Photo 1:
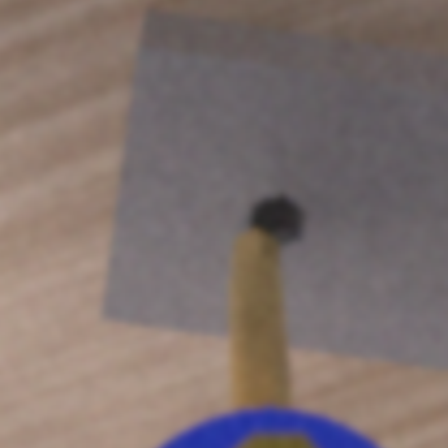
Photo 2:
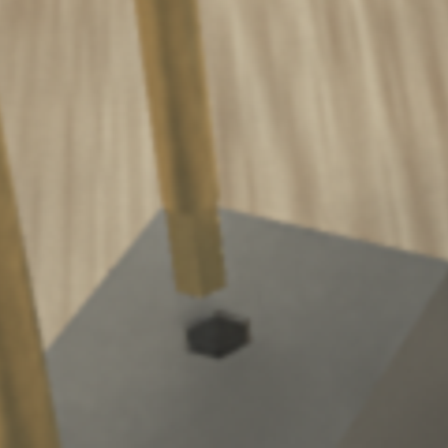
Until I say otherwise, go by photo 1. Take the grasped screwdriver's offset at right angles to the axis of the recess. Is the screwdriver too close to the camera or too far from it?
Too far

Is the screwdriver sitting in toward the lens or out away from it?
out

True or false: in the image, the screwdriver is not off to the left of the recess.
False

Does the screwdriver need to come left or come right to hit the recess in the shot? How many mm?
Right, 2.6 mm

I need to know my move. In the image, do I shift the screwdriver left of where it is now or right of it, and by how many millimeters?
Right of it, 2.6 mm
